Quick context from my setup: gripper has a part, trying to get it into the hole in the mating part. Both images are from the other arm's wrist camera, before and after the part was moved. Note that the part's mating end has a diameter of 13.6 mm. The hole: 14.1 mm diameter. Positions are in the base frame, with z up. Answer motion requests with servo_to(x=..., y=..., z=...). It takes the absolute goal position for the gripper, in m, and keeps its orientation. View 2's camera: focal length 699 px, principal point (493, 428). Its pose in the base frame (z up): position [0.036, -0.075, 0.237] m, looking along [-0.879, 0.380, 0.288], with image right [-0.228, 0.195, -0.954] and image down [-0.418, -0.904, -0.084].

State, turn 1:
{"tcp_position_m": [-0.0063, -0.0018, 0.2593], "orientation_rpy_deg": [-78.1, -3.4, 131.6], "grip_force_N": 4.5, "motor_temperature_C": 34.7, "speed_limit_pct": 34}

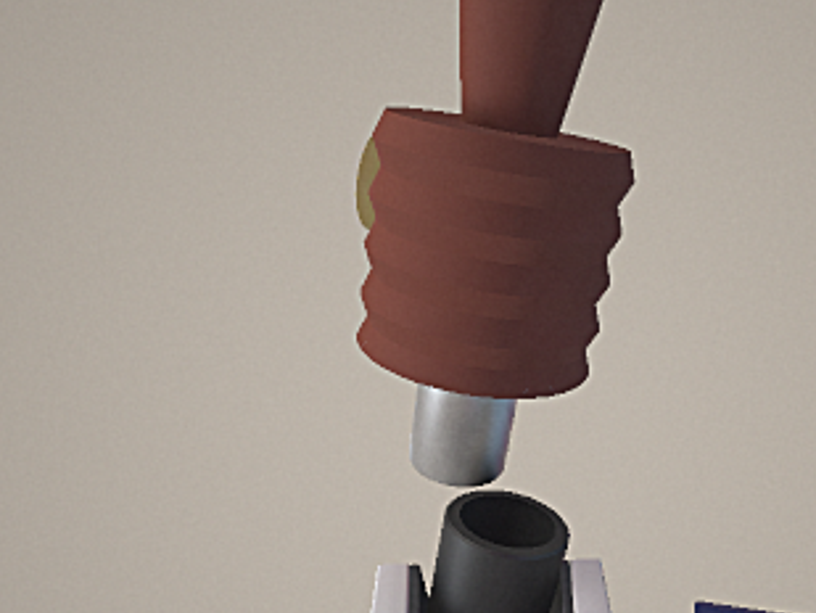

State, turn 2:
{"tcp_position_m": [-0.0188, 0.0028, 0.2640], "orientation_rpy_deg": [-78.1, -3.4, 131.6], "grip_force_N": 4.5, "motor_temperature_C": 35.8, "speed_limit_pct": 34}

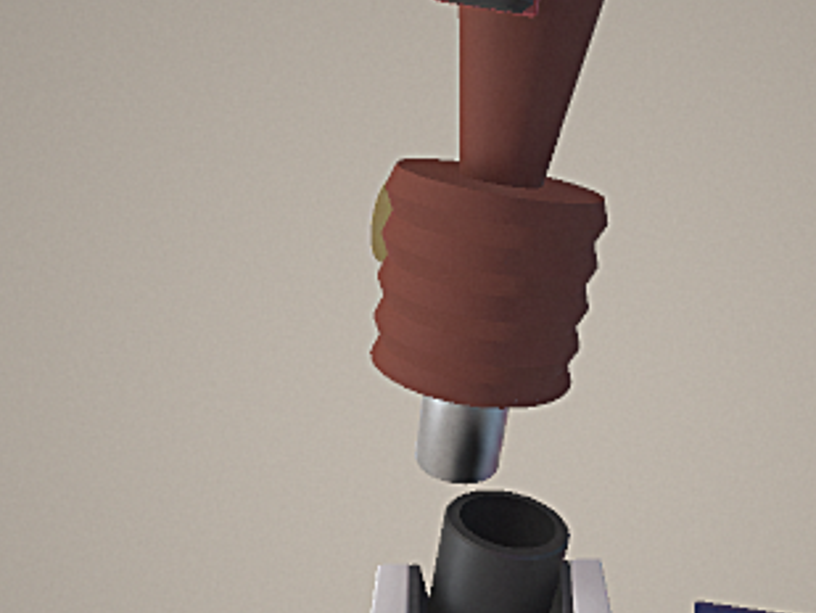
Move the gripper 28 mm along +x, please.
servo_to(x=0.0092, y=0.0028, z=0.2640)

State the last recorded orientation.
[-78.1, -3.4, 131.6]

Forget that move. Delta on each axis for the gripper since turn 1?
[-0.0125, 0.0046, 0.0047]
